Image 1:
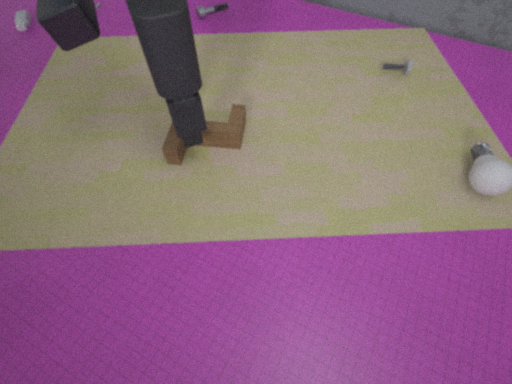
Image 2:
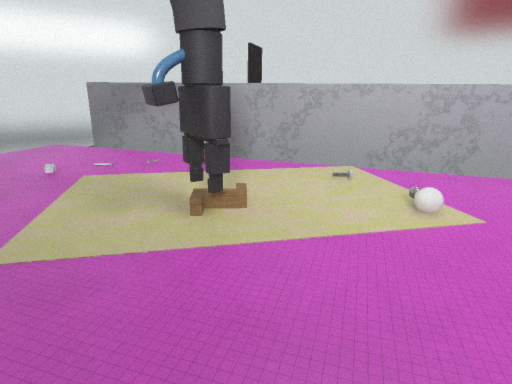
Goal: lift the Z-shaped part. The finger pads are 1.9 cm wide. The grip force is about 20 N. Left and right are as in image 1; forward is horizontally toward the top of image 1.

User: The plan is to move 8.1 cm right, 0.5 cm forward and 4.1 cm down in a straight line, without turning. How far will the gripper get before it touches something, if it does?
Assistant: About 5.4 cm
